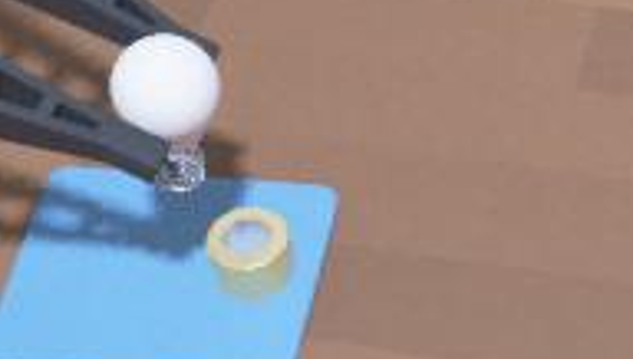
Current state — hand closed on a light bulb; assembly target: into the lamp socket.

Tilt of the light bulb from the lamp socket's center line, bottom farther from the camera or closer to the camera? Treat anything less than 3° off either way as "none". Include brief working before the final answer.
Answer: If it were straight, the light bulb would be seen about 44° from end-on
It's seen about 51° from end-on
Its upper end leans 51 - 44 = 7° farther from the camera, so its bottom points closer to the camera
Final answer: closer
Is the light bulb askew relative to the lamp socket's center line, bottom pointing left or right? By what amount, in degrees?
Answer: left, 5°
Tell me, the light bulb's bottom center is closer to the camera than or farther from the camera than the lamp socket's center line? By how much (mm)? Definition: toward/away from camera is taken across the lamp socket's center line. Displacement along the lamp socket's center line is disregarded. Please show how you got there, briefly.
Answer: Bottom at (181, 177), lamp socket at (247, 236)
Gap along the axis ≈ 26.7 mm
Pushed straight in, it lands at (201, 249)
Its miss has a component of 1.0 px closer to the camera
Scale that way ≈ 2.93 px/mm
Offset = 1.0 / 2.93 = 0.3 mm
Final answer: closer, 0.3 mm
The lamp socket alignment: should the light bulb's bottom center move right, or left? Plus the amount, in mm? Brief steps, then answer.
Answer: Bottom at (181, 177), lamp socket at (247, 236)
Gap along the axis ≈ 26.7 mm
Pushed straight in, it lands at (201, 249)
Its miss has a component of 47.7 px left
Scale that way ≈ 4.03 px/mm
Offset = 47.7 / 4.03 = 11.8 mm
Final answer: right, 11.8 mm
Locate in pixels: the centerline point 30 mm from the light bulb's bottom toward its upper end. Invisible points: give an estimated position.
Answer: (164, 78)
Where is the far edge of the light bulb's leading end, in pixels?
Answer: (177, 162)
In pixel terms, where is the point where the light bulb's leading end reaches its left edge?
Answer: (157, 181)
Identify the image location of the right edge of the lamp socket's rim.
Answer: (271, 231)
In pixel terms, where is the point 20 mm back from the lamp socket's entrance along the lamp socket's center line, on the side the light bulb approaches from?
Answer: (233, 183)
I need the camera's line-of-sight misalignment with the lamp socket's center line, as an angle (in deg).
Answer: 42°
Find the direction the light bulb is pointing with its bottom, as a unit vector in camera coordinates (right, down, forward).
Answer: [-0.05, 0.71, 0.71]
